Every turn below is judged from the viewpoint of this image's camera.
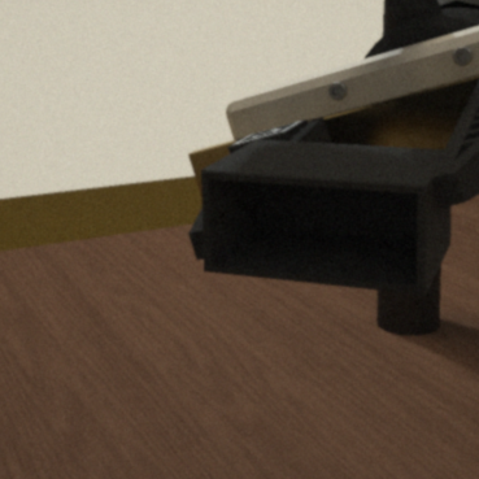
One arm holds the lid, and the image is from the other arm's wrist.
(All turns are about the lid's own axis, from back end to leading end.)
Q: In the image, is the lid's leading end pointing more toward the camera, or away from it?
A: toward
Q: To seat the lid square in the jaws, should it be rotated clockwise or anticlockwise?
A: anticlockwise
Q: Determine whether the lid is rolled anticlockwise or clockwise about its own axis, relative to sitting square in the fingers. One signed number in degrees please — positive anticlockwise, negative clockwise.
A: -17
